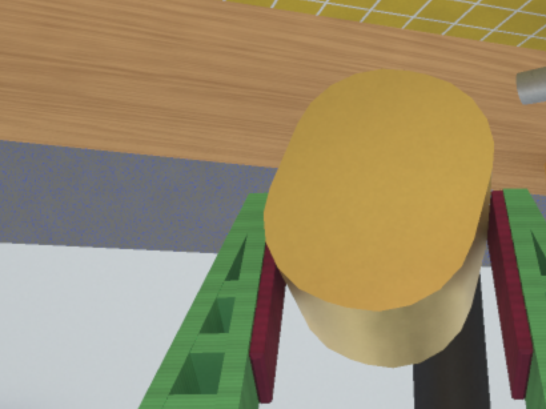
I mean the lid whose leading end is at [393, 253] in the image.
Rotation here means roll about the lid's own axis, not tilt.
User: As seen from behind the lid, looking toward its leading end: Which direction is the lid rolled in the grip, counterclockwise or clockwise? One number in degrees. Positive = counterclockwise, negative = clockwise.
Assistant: -18

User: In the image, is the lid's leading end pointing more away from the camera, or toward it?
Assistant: away

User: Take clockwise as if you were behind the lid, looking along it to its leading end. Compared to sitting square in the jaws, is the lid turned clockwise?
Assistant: yes
